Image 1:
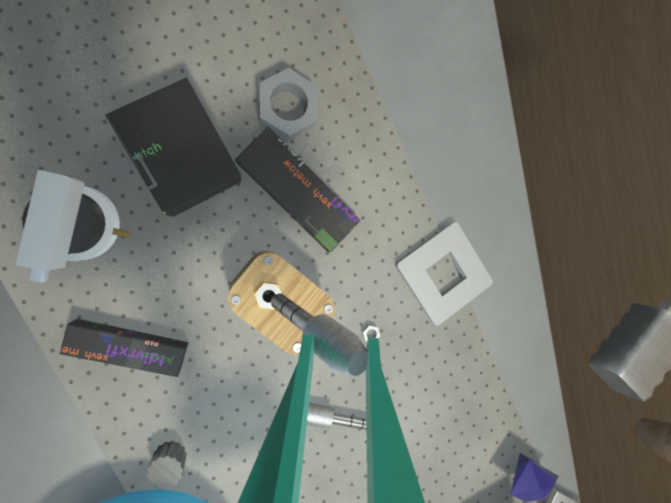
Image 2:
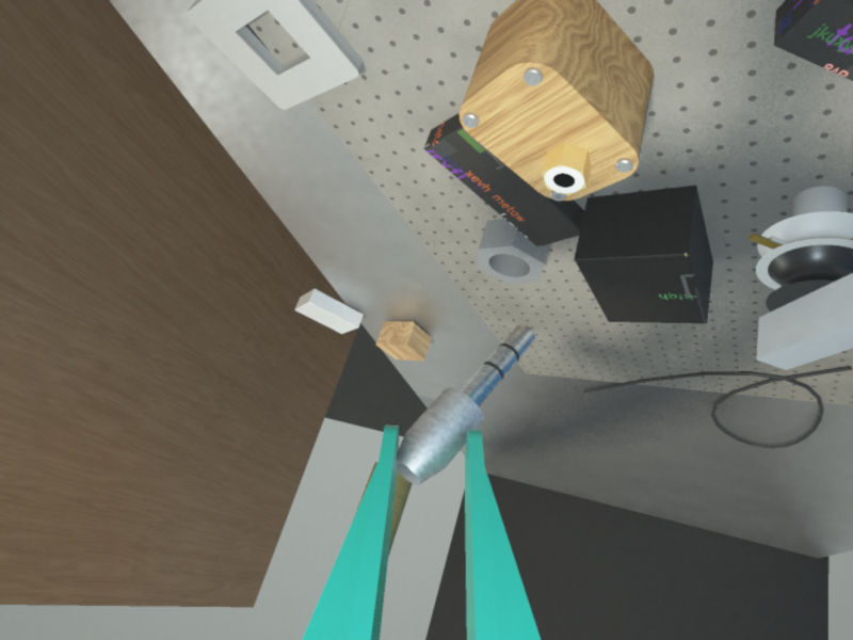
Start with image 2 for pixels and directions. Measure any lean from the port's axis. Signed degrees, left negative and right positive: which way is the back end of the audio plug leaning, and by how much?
-21°

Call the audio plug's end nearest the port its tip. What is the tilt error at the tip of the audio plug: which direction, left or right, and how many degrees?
Right, 21°

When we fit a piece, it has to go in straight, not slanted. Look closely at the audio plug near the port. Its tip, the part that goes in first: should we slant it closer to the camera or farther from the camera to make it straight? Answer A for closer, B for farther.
A

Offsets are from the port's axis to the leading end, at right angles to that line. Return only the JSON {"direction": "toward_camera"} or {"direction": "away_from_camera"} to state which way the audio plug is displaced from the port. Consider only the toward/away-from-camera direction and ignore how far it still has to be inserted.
{"direction": "away_from_camera"}

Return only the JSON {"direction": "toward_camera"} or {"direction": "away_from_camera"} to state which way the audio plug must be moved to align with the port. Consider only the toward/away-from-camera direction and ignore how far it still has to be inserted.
{"direction": "toward_camera"}

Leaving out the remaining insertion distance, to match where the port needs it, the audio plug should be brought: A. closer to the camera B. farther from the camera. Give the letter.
A
